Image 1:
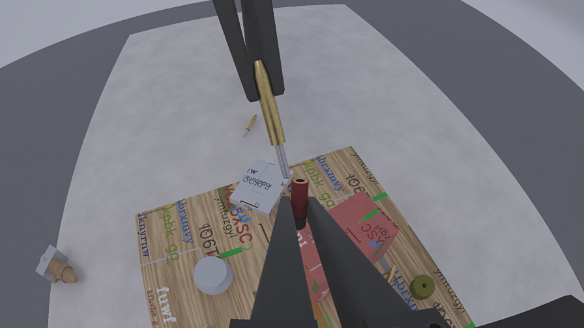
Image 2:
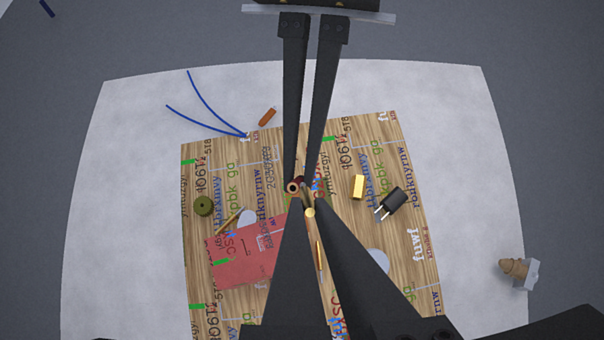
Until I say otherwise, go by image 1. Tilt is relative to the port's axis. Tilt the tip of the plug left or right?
Left
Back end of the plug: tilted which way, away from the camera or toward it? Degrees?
Toward the camera, 2°
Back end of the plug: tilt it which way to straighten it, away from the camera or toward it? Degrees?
Away from the camera, 2°
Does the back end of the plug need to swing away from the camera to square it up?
Yes
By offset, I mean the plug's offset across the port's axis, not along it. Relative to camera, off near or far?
Near
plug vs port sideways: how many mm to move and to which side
6.6 mm, right
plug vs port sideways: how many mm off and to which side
6.6 mm, left
